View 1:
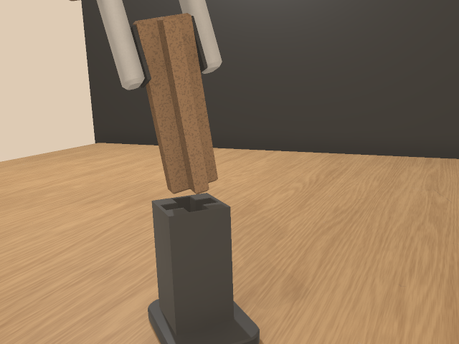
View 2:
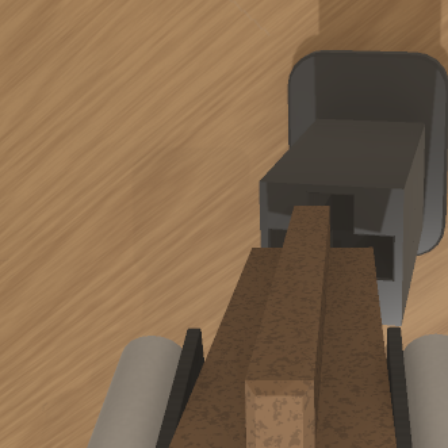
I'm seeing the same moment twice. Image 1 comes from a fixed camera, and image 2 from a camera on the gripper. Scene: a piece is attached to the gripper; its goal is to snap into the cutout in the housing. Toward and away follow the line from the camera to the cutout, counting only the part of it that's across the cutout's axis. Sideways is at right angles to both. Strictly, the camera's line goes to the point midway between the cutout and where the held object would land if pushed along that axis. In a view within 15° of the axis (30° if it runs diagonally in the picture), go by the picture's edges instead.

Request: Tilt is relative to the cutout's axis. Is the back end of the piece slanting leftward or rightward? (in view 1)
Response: It slants leftward.
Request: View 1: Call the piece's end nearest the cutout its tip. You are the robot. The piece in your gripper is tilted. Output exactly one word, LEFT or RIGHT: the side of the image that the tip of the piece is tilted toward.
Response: RIGHT
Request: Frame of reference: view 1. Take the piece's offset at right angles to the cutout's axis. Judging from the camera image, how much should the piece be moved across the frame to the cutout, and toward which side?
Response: 2.5 mm toward the left
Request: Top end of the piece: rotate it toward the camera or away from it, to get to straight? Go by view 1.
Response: Away
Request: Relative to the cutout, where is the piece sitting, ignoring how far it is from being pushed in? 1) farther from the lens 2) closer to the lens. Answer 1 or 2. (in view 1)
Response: 2
